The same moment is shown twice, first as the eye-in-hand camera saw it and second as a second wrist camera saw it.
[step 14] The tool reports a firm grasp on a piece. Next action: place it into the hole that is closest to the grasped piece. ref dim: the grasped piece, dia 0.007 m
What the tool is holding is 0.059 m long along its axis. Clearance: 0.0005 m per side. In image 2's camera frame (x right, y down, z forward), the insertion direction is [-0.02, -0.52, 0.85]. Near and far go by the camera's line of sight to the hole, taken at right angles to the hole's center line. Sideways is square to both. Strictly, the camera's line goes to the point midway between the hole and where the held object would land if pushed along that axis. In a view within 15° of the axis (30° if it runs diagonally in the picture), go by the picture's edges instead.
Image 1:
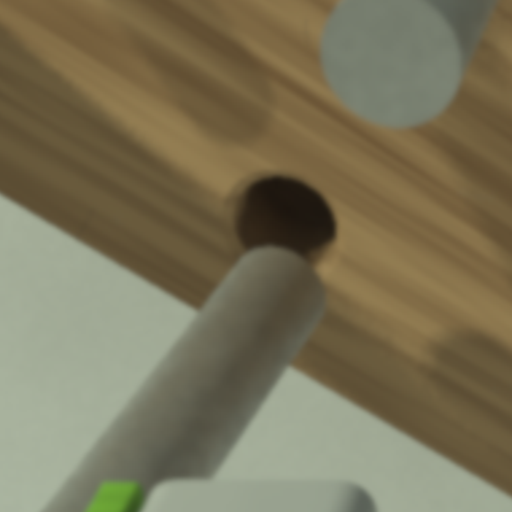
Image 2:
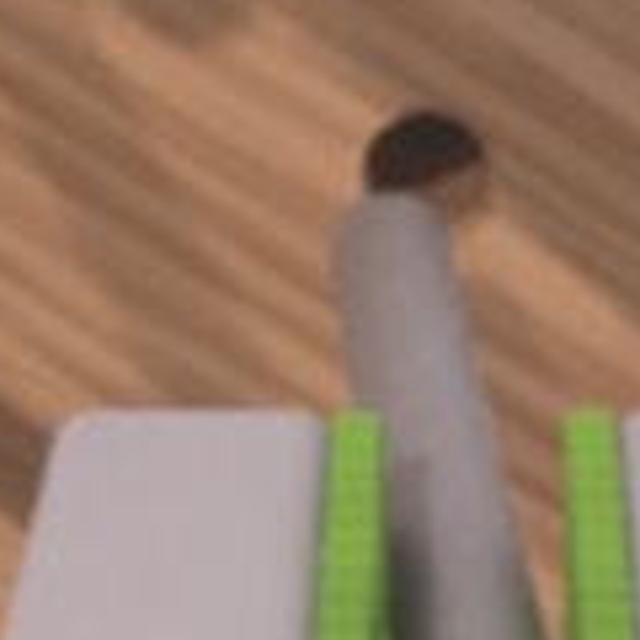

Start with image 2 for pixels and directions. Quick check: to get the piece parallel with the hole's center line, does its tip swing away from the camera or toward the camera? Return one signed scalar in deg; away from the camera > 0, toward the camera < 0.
-2.6
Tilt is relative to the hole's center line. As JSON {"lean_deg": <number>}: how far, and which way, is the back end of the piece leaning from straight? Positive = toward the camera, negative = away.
{"lean_deg": 2.6}
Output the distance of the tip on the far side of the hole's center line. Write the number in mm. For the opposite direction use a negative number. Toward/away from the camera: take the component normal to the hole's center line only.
-0.4
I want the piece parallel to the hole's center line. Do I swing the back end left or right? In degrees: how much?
Left, 5.9 deg
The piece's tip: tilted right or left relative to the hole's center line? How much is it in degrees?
Left, 5.9 deg
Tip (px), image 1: (279, 291)
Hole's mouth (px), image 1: (283, 228)
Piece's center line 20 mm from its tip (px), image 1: (180, 426)
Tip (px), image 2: (388, 249)
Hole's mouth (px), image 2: (425, 178)
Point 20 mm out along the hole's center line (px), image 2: (421, 328)
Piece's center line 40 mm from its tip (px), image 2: (458, 595)
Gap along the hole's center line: 10.9 mm
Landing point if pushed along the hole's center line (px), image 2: (391, 171)
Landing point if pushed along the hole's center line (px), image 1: (310, 234)
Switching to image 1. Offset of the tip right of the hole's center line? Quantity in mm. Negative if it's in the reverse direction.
+2.0
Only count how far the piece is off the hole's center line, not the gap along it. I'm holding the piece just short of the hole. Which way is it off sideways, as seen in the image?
Right.
